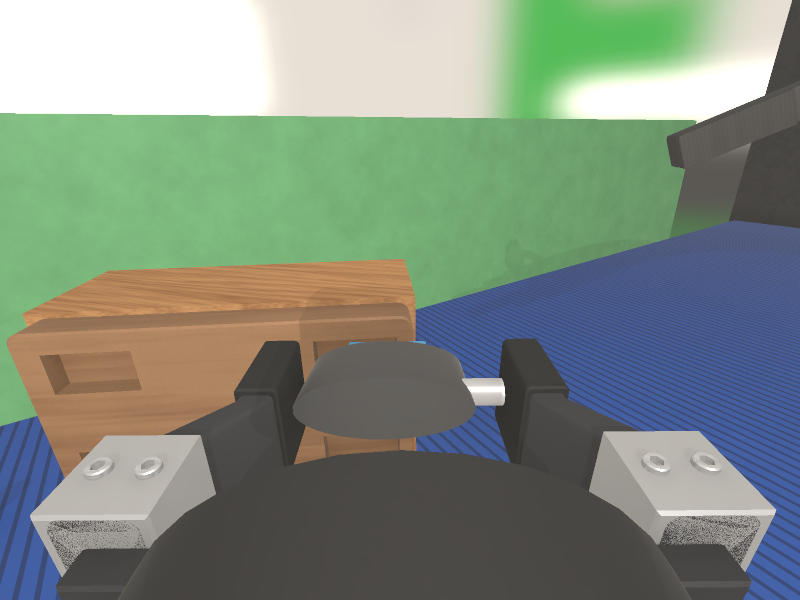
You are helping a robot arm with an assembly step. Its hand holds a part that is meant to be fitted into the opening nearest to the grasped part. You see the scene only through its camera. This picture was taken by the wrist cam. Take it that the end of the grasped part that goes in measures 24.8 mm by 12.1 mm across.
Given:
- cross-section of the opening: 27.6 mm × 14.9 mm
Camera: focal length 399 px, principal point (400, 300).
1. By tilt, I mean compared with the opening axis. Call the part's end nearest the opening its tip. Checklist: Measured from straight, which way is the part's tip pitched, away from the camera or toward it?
The tip is pitched 7.5° away from the camera.
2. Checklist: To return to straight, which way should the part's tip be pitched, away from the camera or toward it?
The tip should be pitched 7.5° toward the camera.
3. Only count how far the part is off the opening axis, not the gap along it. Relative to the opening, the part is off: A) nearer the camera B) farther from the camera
A
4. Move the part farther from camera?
Yes
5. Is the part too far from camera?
No
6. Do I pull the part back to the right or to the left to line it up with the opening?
left
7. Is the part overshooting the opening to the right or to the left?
right
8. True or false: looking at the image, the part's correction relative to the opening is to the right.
False
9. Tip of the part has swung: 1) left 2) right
2
